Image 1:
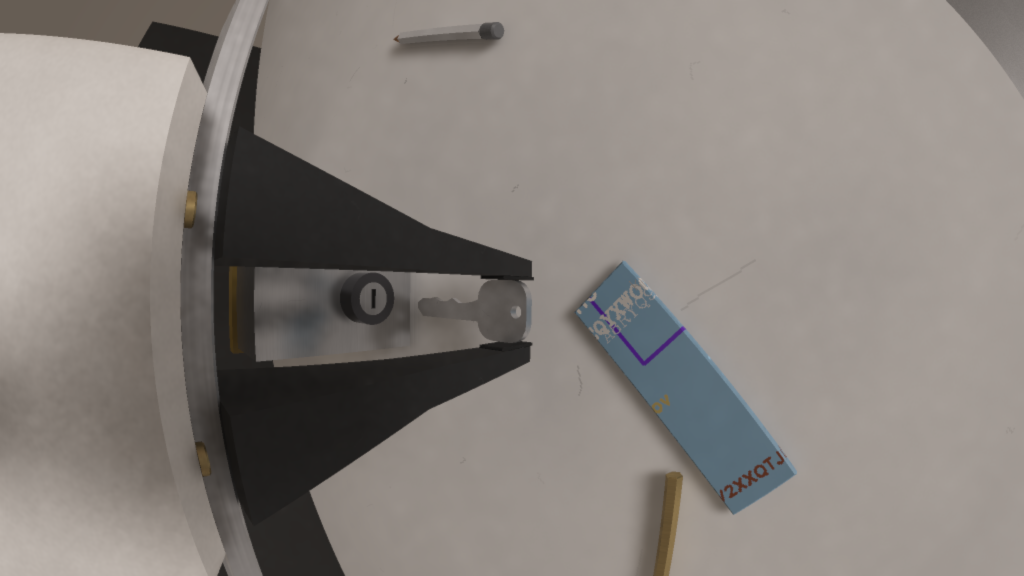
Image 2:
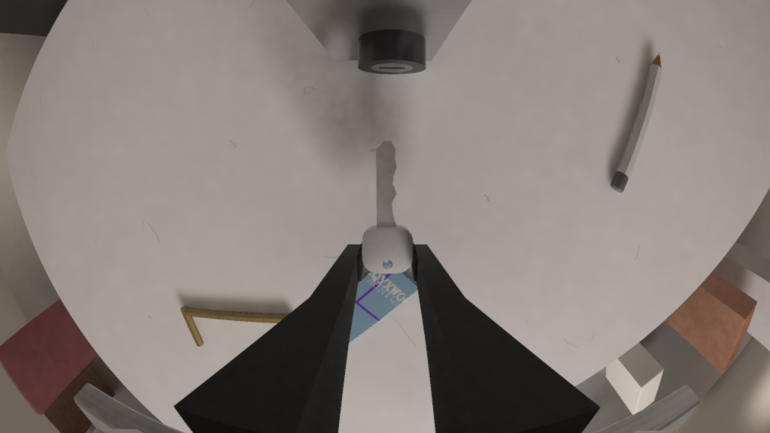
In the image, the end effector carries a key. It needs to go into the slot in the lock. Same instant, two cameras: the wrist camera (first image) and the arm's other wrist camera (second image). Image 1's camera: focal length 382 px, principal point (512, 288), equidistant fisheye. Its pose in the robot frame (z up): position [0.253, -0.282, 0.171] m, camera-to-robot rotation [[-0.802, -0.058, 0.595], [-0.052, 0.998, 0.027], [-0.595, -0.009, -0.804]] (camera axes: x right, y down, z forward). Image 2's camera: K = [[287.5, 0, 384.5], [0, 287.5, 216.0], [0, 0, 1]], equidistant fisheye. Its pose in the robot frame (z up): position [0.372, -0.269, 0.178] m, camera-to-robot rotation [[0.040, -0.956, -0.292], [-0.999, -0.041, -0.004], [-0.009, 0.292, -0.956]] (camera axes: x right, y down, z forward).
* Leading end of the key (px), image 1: (419, 304)
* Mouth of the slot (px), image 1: (373, 298)
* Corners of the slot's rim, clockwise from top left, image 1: (371, 288), (375, 288), (375, 308), (371, 308)
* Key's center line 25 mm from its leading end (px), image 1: (465, 308)
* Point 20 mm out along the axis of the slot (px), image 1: (400, 300)
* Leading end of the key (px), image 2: (387, 140)
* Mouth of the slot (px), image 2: (391, 67)
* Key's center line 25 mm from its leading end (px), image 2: (387, 208)
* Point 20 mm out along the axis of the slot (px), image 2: (391, 125)
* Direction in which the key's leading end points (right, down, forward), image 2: [0.00, -0.96, -0.29]
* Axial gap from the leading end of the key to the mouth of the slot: 25.4 mm
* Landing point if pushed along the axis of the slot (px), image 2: (387, 71)
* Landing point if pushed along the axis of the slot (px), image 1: (383, 301)

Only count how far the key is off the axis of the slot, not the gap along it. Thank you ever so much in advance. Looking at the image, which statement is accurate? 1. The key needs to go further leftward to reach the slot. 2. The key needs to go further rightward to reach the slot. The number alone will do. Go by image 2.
2

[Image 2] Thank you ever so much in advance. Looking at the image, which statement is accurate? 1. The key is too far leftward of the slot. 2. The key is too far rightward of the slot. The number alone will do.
1

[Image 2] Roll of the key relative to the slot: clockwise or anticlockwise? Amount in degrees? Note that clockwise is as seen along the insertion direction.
0°

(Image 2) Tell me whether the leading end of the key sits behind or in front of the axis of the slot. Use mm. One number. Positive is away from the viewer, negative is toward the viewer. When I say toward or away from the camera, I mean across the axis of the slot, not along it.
5.4

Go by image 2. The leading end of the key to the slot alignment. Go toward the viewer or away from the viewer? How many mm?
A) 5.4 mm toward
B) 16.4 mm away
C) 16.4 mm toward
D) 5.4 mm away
A
